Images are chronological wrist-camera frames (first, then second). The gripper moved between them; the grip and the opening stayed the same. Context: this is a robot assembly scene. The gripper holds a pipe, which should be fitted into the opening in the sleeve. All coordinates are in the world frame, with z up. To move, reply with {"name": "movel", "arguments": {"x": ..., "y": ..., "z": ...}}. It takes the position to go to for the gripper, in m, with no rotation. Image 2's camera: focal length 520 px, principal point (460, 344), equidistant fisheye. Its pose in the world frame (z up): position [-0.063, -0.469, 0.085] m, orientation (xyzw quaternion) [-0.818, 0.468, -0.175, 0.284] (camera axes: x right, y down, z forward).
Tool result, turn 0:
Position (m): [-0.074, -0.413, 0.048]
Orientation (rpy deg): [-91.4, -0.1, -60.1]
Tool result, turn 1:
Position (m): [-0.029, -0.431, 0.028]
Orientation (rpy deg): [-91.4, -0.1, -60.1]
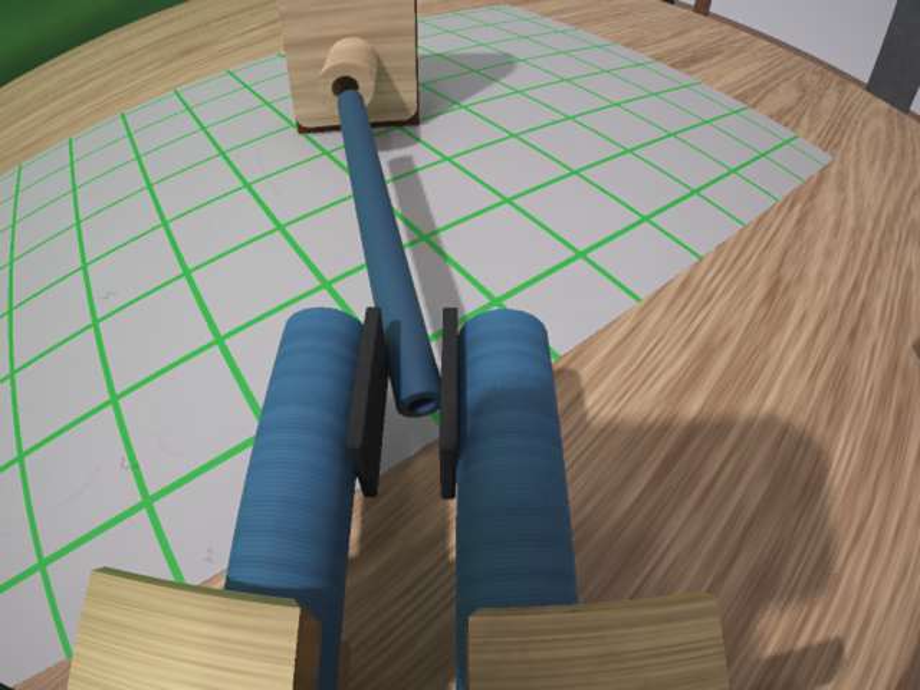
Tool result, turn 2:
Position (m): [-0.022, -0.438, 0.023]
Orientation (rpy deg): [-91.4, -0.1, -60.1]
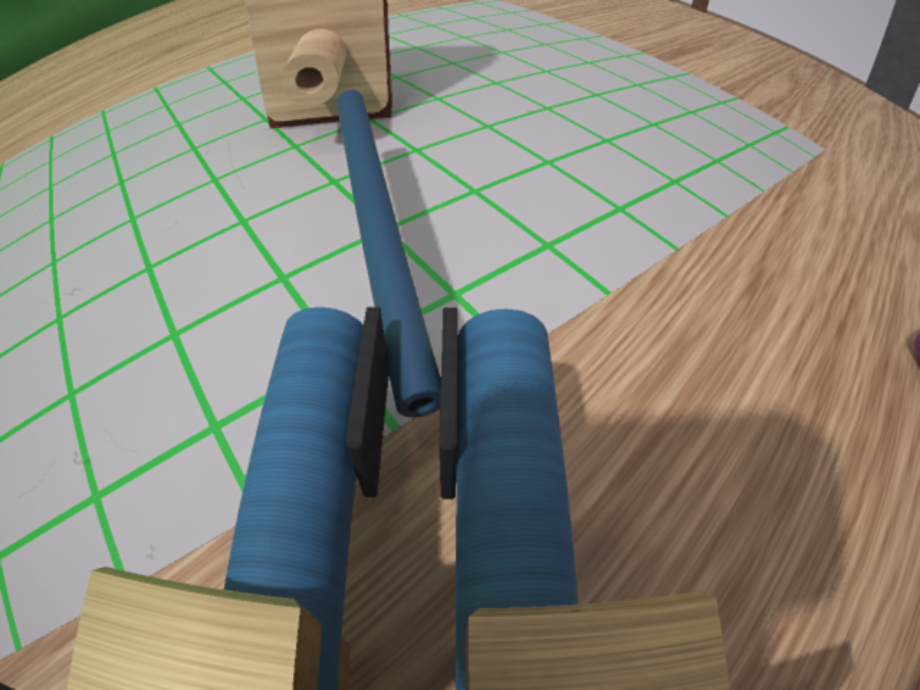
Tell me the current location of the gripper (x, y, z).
[-0.022, -0.438, 0.023]
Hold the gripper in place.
{"name": "movel", "arguments": {"x": -0.022, "y": -0.438, "z": 0.023}}
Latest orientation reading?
[-91.4, -0.1, -60.1]
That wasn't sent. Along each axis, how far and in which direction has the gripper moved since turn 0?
[0.052, -0.025, -0.025]
